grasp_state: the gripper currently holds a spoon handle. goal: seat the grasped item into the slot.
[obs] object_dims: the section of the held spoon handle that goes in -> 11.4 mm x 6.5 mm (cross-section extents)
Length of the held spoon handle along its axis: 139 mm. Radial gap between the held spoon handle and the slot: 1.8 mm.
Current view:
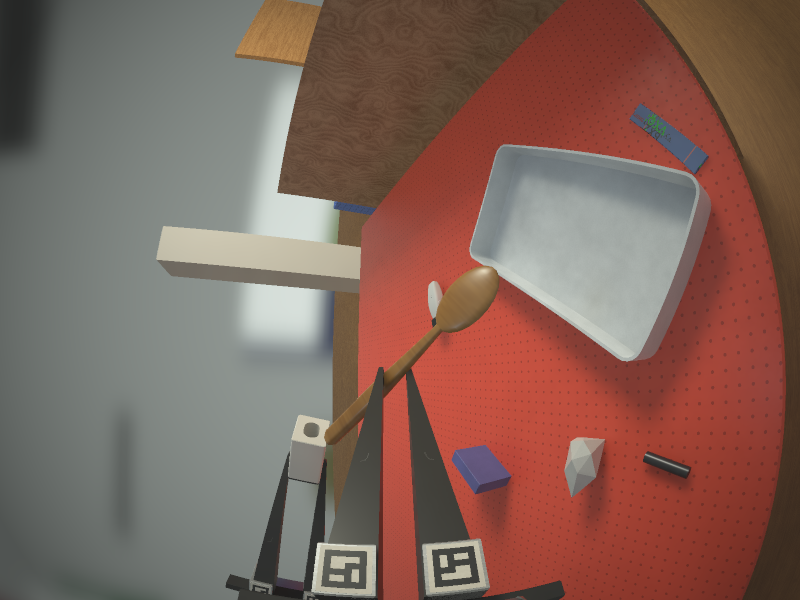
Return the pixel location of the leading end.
(327, 440)
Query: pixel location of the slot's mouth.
(311, 429)
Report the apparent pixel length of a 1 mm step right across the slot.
1.6
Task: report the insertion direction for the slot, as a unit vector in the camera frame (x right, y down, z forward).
[-0.25, 0.93, 0.28]
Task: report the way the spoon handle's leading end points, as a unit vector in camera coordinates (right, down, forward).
[-0.66, 0.73, 0.17]
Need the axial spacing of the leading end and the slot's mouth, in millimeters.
1.3 mm
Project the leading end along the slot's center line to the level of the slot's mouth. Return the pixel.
(327, 442)
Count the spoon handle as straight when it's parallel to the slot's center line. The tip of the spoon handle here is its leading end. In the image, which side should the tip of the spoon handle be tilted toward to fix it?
Right
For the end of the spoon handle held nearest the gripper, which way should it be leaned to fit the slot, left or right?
left
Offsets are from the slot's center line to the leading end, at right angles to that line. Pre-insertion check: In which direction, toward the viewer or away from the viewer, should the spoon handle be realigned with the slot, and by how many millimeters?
Away from the viewer, 8.5 mm
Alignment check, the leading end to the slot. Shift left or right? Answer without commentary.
left
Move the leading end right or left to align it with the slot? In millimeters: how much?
left, 10.7 mm
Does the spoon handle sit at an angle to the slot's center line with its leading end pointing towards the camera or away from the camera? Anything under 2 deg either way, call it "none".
none
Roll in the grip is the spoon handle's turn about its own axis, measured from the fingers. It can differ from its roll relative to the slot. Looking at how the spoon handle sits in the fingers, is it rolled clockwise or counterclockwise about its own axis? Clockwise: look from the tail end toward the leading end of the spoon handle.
counterclockwise
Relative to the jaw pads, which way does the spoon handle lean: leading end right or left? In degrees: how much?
left, 42 deg
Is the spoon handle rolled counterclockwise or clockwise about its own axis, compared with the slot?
counterclockwise
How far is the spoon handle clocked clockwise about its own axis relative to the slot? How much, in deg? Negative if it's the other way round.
-30
